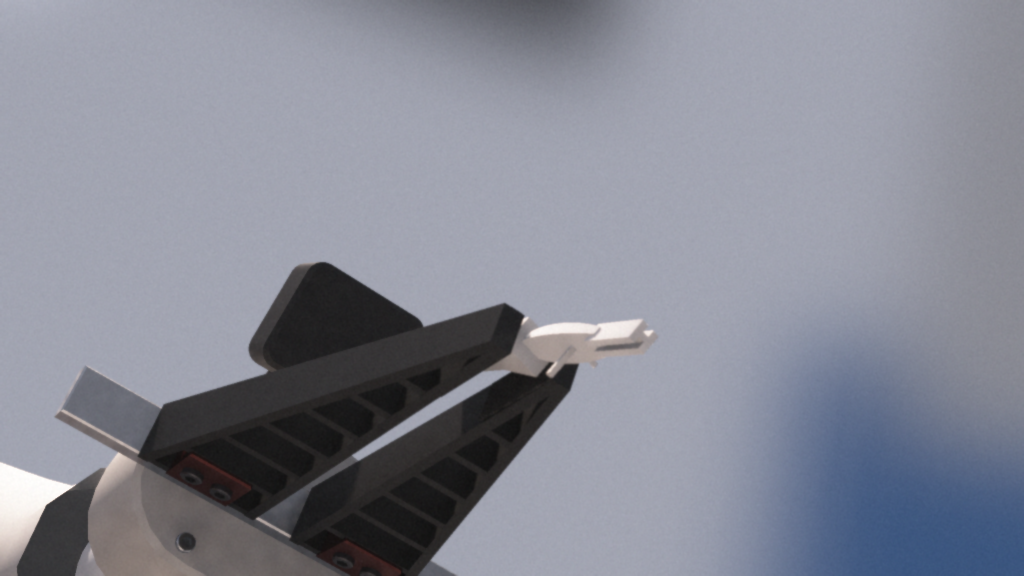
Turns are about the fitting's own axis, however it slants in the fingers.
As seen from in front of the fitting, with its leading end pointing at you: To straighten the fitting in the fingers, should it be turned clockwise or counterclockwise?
counterclockwise

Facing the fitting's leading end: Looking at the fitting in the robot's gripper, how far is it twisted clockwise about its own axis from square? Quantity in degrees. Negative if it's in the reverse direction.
14

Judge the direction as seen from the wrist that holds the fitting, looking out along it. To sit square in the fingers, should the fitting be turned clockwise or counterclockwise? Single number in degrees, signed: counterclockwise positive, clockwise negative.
-14
